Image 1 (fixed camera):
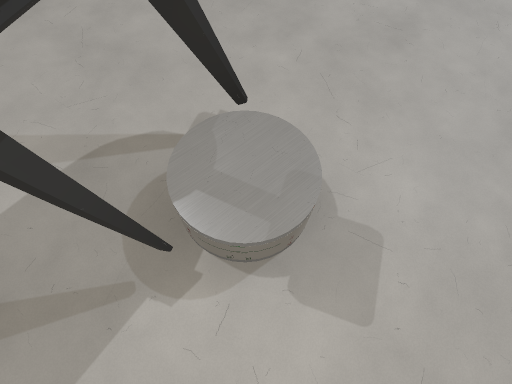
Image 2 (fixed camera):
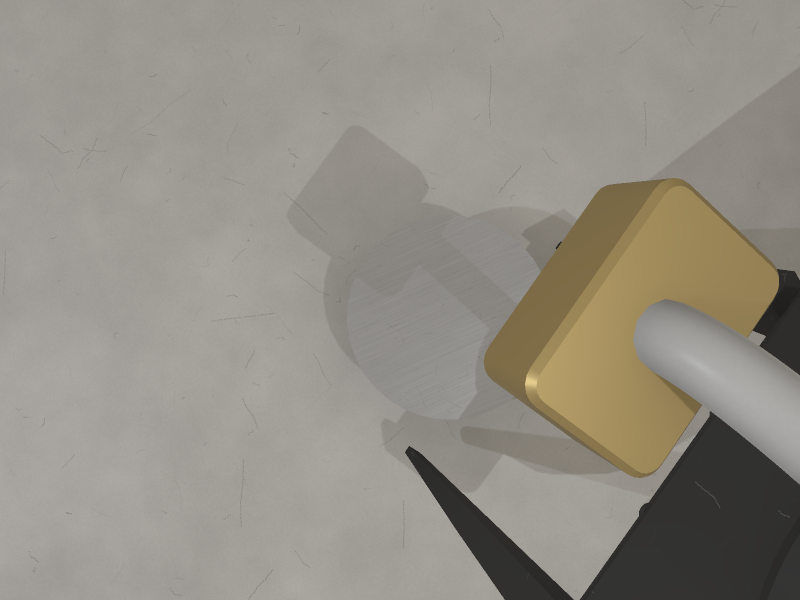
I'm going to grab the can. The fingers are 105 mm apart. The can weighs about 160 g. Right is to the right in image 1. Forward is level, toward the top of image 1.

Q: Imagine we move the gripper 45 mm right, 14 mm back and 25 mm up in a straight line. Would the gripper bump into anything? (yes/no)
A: no
